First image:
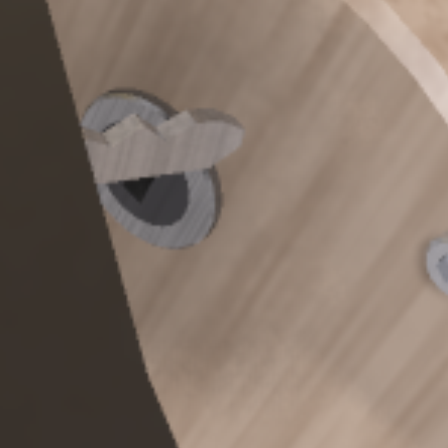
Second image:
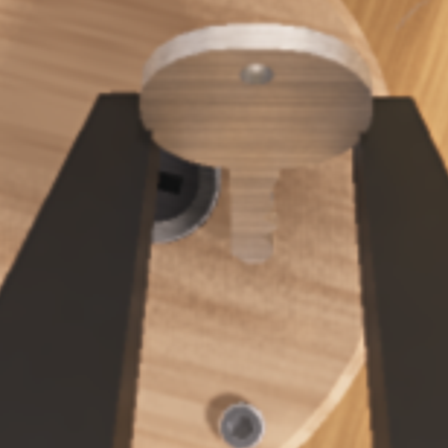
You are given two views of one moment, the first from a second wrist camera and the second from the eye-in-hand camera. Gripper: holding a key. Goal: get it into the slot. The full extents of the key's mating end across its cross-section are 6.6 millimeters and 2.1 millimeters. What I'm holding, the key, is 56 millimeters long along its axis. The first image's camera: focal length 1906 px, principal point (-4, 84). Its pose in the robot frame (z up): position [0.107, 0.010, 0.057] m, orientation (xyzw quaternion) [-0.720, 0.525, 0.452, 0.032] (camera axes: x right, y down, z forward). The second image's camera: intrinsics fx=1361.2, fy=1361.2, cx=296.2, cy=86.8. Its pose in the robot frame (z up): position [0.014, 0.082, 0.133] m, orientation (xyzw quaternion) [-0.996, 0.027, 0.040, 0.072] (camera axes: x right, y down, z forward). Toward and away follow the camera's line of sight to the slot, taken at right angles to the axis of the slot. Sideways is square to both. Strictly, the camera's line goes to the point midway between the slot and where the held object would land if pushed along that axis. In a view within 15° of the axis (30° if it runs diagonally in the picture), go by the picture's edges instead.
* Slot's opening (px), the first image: (142, 173)
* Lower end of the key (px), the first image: (237, 131)
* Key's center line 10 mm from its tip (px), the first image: (146, 143)
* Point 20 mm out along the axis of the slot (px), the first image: (12, 265)
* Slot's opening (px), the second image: (158, 180)
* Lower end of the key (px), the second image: (254, 257)
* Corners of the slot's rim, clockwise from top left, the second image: (137, 164), (184, 176), (179, 195), (132, 183)
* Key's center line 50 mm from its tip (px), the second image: (257, 66)
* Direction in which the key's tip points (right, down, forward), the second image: [-0.03, 0.54, 0.84]
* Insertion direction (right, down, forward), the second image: [0.08, 0.14, 0.99]
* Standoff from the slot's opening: 2.1 mm
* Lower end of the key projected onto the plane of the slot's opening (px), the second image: (256, 257)
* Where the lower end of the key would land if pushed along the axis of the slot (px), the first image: (250, 122)
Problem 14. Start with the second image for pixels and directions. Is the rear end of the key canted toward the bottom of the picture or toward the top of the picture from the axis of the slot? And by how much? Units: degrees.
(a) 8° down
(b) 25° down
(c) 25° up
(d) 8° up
c
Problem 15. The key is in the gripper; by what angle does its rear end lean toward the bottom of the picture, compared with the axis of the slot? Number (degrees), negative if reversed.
-25
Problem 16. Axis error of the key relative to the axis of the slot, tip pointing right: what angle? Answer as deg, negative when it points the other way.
-6
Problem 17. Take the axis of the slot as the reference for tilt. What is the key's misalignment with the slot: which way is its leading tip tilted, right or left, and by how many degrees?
Left, 6 degrees
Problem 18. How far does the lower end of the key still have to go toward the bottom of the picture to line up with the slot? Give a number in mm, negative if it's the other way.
-11.5
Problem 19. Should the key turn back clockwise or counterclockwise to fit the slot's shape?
clockwise
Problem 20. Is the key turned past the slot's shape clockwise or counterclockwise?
counterclockwise
